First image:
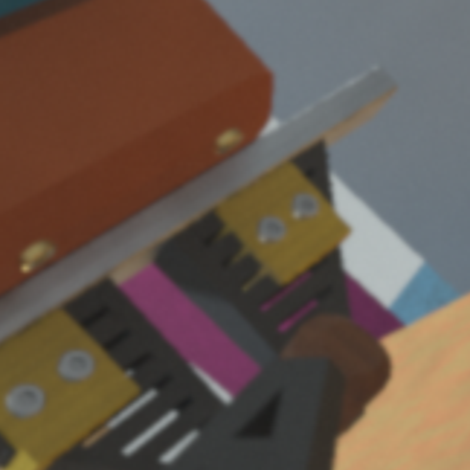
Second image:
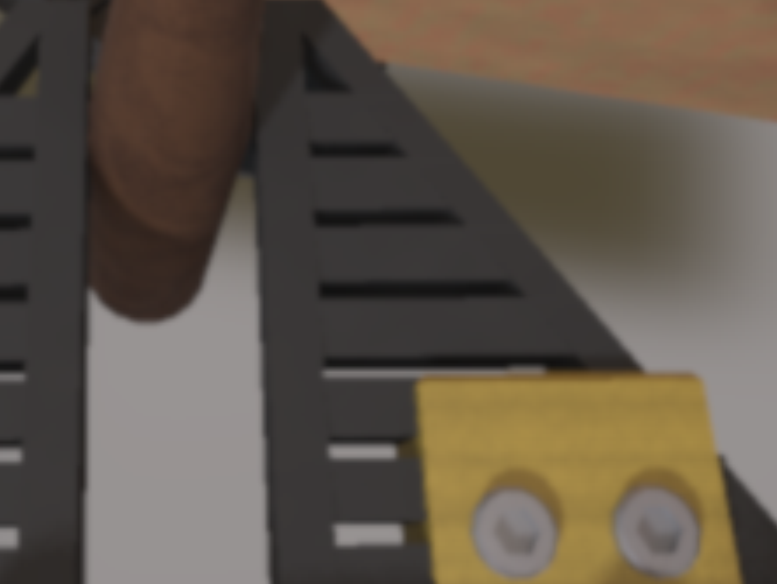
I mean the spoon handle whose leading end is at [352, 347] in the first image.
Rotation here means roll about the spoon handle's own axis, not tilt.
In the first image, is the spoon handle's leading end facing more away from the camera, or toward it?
Toward

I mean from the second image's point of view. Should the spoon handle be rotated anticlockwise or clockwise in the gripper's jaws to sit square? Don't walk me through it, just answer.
Anticlockwise
